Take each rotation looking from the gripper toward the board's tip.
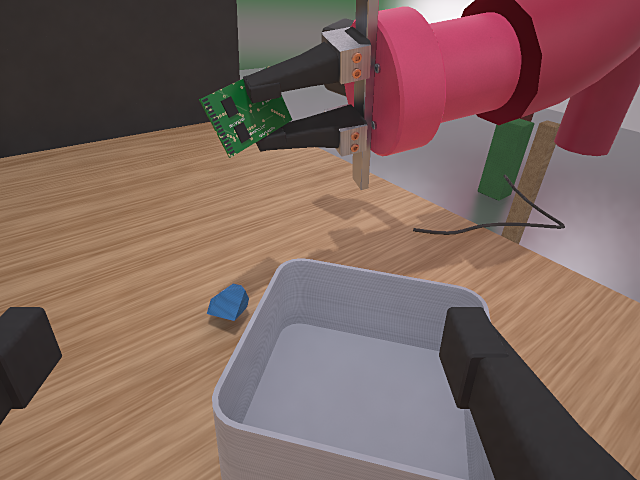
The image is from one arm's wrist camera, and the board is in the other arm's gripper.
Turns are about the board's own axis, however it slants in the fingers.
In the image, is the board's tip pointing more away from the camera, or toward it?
toward

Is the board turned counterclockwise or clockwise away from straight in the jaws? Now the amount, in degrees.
clockwise, 29 deg

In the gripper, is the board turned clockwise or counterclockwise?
clockwise
